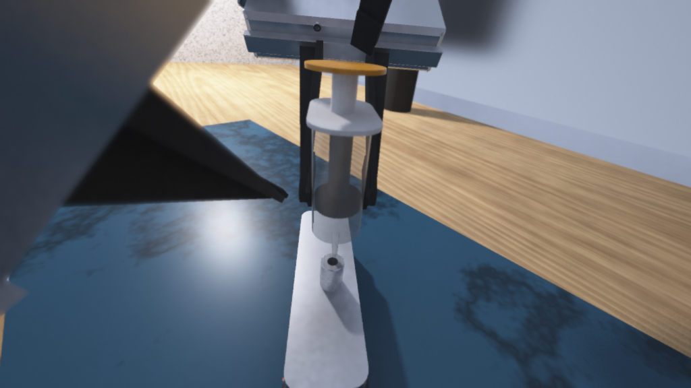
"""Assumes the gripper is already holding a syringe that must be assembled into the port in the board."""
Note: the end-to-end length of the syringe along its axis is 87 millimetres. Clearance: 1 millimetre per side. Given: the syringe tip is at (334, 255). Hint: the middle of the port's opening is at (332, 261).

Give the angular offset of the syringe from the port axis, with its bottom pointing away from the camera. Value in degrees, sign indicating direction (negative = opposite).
0.0

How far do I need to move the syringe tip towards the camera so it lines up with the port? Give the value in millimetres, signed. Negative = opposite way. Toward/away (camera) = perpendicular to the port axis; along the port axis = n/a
2.1

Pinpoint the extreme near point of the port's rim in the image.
(332, 265)

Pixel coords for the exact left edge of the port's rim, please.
(327, 261)

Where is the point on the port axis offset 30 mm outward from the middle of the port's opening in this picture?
(336, 213)

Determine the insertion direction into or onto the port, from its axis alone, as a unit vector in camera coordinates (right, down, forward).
[-0.09, 0.85, 0.53]

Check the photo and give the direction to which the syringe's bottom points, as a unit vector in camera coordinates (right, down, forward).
[-0.07, 0.85, 0.53]

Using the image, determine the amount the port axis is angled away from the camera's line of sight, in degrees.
43.5

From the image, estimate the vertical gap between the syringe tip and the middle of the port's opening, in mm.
2.3

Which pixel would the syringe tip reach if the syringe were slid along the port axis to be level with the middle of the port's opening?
(334, 258)

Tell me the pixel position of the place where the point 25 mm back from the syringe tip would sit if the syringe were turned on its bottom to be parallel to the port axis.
(337, 215)
